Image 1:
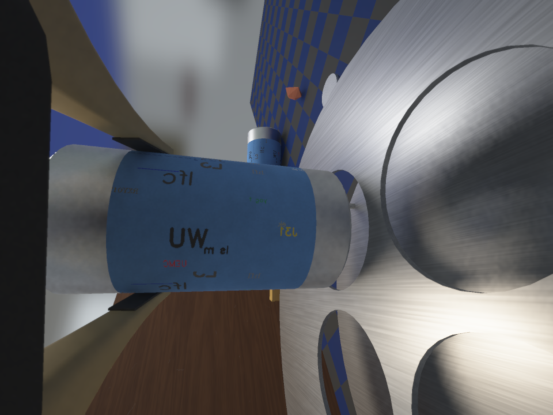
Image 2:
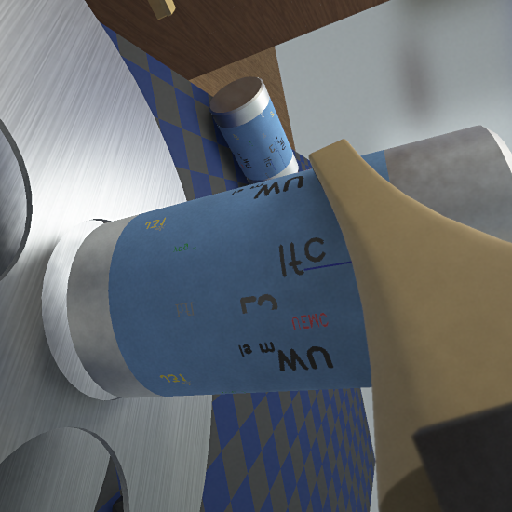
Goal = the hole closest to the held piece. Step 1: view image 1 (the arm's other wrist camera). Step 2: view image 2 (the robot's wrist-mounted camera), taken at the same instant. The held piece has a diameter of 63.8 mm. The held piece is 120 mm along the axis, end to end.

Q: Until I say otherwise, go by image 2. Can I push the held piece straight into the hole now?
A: Yes. It's lined up and straight, so push it straight in.
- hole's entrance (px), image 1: (333, 228)
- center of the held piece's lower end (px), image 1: (322, 228)
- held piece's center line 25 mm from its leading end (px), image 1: (279, 226)
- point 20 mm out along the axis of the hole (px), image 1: (300, 227)
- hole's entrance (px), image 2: (114, 305)
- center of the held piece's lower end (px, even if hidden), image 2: (128, 306)
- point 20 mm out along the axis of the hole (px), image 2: (158, 298)
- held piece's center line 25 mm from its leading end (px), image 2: (186, 297)
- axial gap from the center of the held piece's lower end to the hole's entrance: 0.73 cm
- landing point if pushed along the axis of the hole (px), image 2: (113, 308)
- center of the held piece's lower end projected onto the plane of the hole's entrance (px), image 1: (334, 228)
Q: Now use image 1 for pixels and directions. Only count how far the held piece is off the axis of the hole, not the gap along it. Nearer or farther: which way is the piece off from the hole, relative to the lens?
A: Nearer
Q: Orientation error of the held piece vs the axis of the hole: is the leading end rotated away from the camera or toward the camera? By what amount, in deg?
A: 0°
